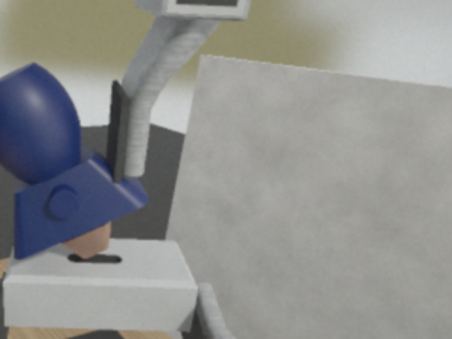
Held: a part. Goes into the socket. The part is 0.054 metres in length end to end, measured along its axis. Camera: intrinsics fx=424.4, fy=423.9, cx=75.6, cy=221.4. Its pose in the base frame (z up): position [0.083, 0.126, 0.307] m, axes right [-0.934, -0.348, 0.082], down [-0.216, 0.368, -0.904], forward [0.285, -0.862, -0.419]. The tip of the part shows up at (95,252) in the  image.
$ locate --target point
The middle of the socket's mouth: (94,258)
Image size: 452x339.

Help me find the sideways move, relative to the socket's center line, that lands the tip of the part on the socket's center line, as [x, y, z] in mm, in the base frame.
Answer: [0.8, -2.4, 0.0]
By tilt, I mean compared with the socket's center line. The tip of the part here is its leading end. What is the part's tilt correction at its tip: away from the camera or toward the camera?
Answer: The tip needs 4.6° toward the camera.
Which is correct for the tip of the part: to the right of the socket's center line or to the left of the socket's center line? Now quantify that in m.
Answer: 0.000 m
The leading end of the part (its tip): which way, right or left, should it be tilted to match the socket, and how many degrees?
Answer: Left, 26.8°
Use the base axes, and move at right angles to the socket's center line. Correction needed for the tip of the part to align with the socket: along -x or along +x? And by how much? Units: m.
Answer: +x, 0.001 m
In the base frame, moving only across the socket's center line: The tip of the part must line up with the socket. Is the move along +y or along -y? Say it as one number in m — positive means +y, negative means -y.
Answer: -0.002
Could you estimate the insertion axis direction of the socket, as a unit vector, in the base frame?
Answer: [-0.04, -0.02, -1.00]
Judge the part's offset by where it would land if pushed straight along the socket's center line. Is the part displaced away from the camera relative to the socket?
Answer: No
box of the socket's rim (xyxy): [67, 253, 122, 264]
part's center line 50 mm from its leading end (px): (13,92)
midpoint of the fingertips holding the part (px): (46,168)
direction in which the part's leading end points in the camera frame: [0.42, 0.81, 0.42]
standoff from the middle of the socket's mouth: 0.004 m
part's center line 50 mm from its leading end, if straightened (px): (108,71)
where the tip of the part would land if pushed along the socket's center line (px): (95,262)
